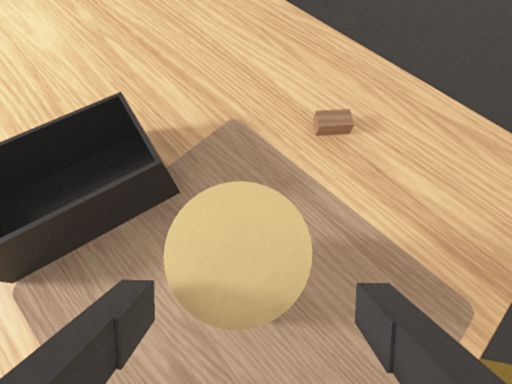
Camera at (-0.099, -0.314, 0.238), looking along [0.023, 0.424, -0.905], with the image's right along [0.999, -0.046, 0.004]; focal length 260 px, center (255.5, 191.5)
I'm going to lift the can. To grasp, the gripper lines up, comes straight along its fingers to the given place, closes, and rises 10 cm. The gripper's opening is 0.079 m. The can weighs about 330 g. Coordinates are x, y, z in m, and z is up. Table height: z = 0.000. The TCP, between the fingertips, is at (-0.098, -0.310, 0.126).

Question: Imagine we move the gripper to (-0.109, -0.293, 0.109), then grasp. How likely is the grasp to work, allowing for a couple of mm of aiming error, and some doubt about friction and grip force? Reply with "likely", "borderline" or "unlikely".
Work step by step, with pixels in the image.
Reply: Open fingertips: (149, 264) and (312, 267)
Their height above the table: 0.109 m
Way in: clear.
The fingers overlap it by 0.020 m from their tips.
Width at the pads: 0.065 m
Once gripped, the pads press on it head-on.
Weight: about 330 g
Center of mass: (243, 268)
The pads can hold that.
Answer: likely
